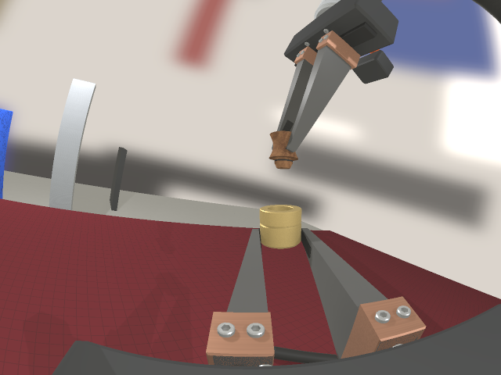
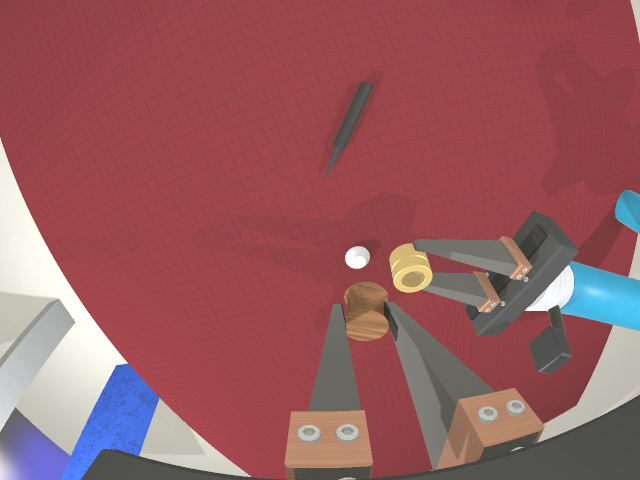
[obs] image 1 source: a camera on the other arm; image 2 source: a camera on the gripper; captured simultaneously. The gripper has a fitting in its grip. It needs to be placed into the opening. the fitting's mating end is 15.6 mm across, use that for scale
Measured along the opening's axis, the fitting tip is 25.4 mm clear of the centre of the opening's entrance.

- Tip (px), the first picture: (283, 168)
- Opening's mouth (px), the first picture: (280, 208)
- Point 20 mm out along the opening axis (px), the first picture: (280, 178)
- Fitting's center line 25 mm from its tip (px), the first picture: (284, 139)
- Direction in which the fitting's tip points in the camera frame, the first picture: [-0.05, 1.00, -0.05]
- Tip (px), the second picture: (366, 288)
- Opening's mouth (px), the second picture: (413, 279)
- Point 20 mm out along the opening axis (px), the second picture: (418, 302)
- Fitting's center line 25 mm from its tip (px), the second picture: (364, 321)
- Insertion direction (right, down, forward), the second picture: [0.03, -0.65, 0.76]
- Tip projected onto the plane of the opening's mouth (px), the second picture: (363, 258)
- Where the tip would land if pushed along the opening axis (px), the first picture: (283, 198)
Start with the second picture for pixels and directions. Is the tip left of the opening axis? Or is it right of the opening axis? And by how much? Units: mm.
Left, 30.1 mm
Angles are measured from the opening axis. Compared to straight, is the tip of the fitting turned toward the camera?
No
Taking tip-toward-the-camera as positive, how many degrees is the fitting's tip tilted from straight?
-8 degrees
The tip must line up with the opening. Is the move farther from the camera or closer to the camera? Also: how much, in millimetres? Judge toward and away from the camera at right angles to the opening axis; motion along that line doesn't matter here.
Farther, 30.0 mm
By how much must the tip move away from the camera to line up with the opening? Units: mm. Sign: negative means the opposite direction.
30.0
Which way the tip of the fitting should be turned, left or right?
It should be turned to the left.
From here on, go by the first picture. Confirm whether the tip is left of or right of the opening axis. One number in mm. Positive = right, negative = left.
2.2
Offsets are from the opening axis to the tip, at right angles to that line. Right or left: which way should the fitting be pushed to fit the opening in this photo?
It should be pushed to the left.
